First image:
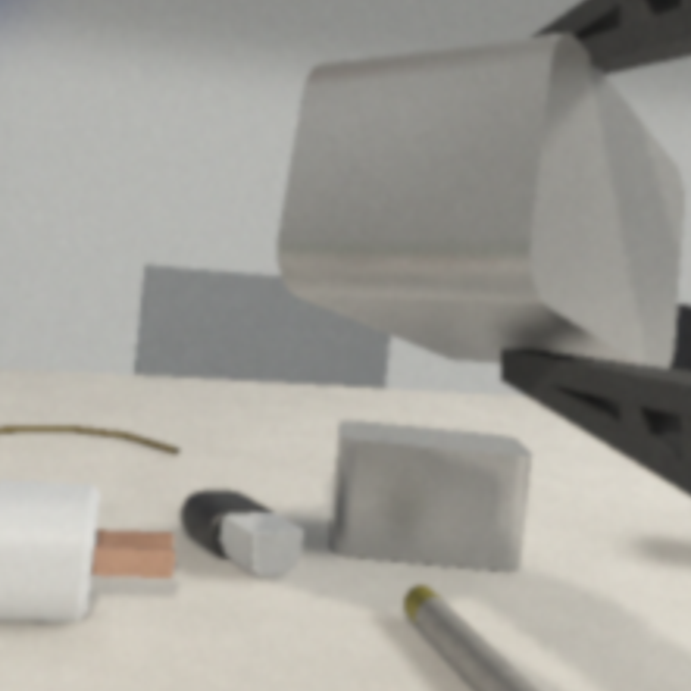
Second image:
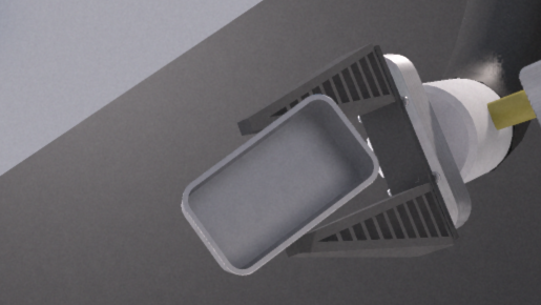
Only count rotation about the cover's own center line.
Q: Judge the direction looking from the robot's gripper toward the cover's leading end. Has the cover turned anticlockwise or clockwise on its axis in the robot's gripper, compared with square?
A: clockwise
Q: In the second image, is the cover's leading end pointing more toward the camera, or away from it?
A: toward
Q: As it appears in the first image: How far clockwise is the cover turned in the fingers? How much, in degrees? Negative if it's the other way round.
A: +16
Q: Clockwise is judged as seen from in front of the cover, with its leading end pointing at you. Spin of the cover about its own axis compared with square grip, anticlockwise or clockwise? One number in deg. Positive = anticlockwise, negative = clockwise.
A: +16
